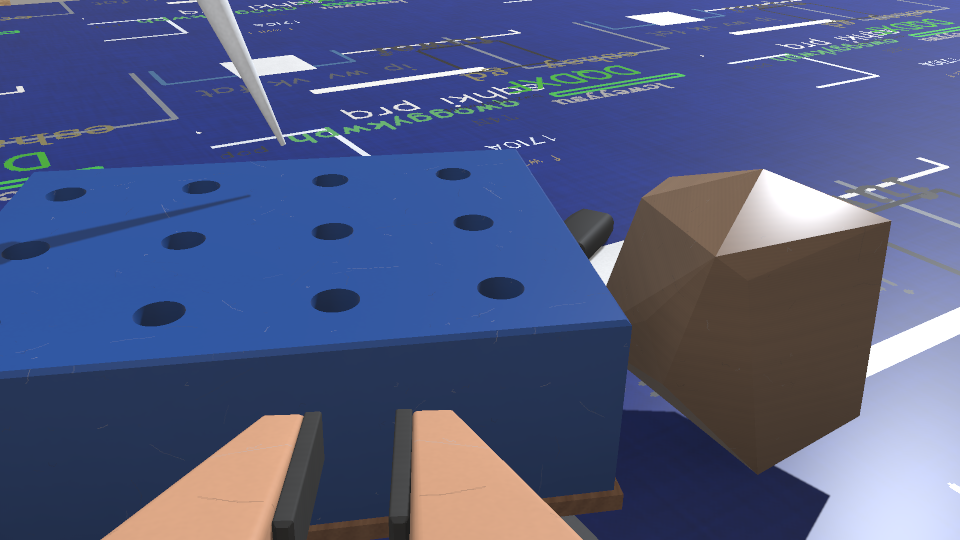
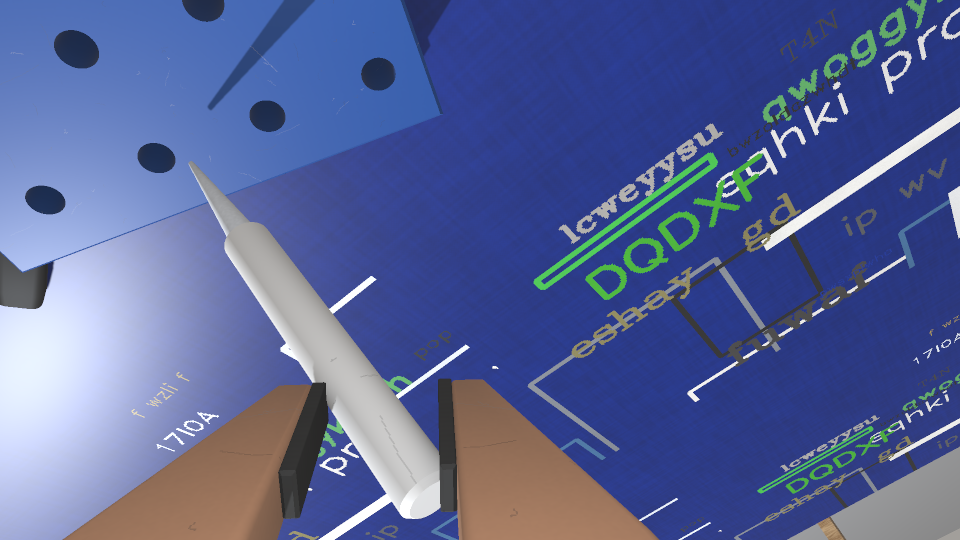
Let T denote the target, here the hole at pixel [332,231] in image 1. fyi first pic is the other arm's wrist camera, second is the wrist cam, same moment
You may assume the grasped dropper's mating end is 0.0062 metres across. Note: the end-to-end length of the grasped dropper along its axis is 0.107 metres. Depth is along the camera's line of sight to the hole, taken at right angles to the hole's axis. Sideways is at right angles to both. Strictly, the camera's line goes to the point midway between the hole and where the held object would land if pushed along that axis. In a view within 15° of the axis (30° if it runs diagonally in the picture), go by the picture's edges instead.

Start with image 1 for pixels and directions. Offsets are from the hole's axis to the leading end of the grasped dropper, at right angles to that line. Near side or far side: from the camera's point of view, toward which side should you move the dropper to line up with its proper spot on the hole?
Near side
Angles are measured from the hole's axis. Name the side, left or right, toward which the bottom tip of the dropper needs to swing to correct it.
left
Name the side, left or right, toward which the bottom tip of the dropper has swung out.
right
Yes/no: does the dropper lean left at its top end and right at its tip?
yes
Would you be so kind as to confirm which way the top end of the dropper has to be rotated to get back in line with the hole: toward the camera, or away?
Toward
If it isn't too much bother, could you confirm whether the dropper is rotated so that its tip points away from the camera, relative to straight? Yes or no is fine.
No
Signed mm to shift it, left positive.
-8.7 mm
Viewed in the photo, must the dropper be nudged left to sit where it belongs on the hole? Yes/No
No
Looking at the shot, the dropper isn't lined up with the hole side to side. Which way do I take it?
Right
